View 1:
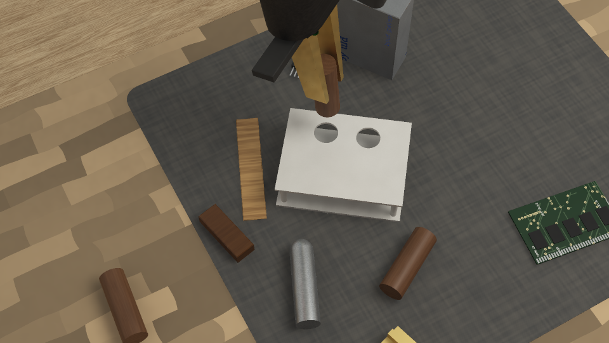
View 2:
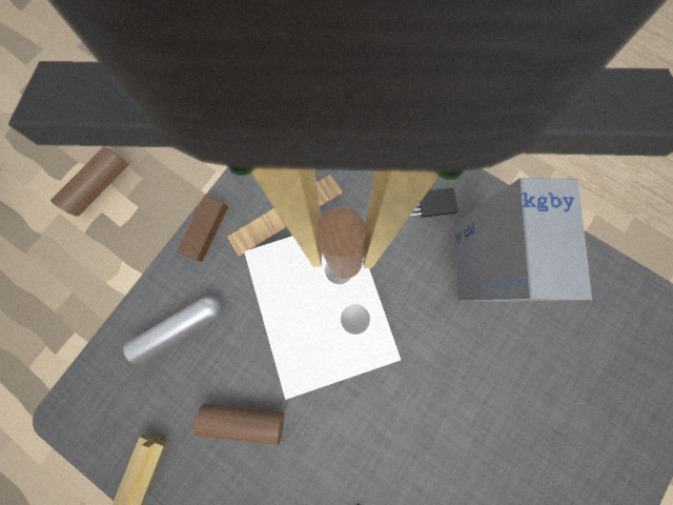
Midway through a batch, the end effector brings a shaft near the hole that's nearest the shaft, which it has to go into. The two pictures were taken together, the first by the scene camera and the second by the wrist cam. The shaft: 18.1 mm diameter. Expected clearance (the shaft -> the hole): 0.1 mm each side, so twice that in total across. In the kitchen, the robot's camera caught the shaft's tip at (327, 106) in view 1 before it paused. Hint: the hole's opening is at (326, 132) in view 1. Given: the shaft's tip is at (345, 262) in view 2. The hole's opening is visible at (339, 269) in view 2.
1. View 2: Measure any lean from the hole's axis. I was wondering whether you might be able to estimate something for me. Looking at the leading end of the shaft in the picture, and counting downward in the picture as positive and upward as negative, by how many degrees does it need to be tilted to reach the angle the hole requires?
-3°
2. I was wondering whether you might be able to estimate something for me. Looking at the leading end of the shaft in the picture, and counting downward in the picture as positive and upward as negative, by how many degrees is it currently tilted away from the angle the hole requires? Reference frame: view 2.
+3°
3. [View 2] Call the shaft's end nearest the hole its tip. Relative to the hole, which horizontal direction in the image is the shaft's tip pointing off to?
Right
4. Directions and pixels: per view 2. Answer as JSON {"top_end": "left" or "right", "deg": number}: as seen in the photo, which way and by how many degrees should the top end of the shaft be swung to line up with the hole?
{"top_end": "right", "deg": 3}
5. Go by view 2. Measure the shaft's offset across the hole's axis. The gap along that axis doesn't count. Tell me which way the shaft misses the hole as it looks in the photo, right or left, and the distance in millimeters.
Right, 3.5 millimeters
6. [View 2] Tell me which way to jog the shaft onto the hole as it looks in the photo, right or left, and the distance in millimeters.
Left, 3.5 millimeters
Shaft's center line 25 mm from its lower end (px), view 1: (325, 87)
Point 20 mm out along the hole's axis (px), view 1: (326, 117)
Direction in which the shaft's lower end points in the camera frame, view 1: [0.08, 0.48, 0.87]
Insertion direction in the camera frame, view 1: [0.01, 0.50, 0.87]
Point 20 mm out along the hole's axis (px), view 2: (338, 265)
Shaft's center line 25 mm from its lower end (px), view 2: (343, 250)
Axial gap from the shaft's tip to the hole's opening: 29.2 mm
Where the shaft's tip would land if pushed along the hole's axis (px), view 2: (344, 268)
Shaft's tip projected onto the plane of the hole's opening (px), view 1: (327, 128)
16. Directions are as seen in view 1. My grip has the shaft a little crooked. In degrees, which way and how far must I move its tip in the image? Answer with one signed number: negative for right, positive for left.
4°
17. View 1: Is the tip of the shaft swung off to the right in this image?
Yes.
